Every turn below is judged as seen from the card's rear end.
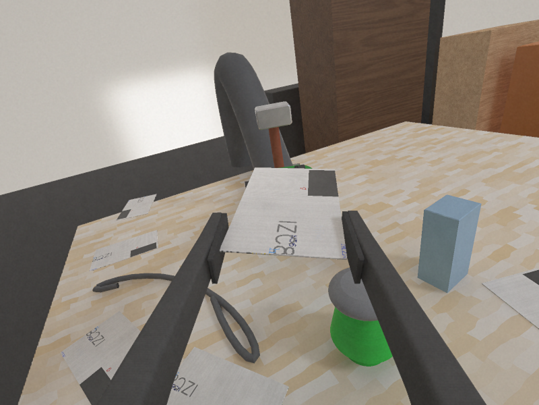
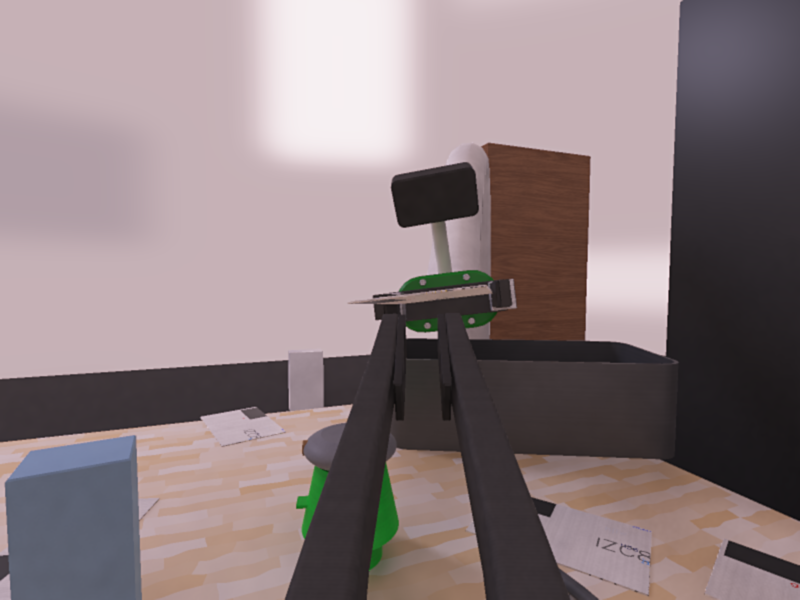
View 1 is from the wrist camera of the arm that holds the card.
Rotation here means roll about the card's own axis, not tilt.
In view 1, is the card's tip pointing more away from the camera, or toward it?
away
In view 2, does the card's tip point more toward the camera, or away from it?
toward
